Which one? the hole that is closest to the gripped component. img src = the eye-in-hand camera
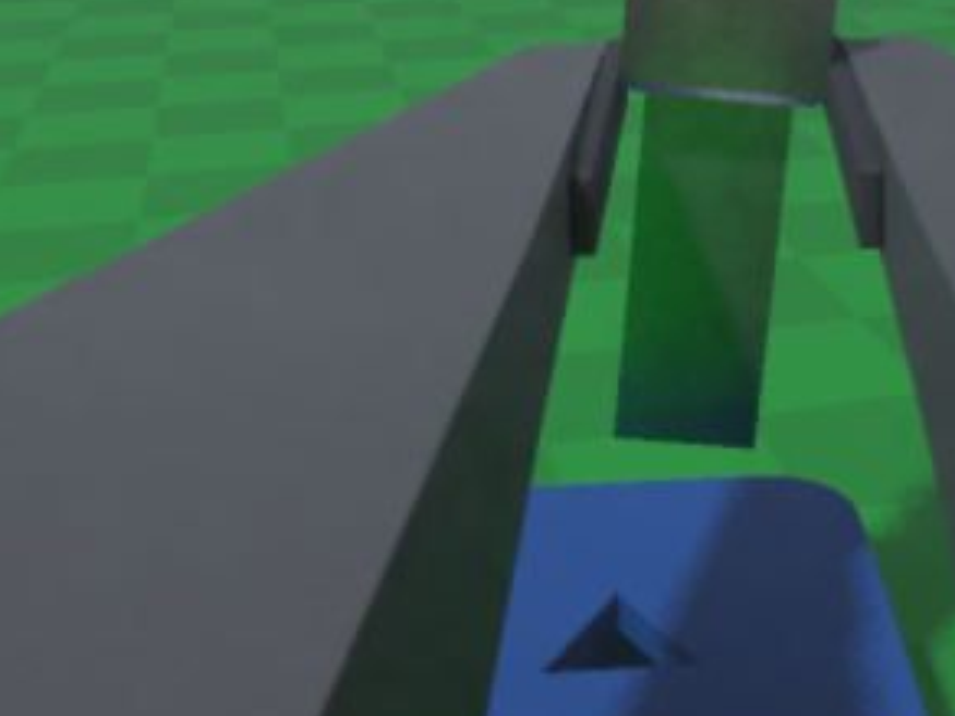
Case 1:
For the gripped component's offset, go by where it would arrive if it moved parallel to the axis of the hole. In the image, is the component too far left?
No

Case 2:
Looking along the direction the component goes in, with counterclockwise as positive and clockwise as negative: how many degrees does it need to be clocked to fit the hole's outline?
4.6°

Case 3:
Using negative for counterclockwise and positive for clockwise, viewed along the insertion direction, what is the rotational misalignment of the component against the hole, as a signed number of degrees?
+4.6°

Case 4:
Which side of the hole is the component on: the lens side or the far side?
the far side

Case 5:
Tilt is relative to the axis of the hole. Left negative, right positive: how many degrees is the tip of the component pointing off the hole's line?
-5.6°
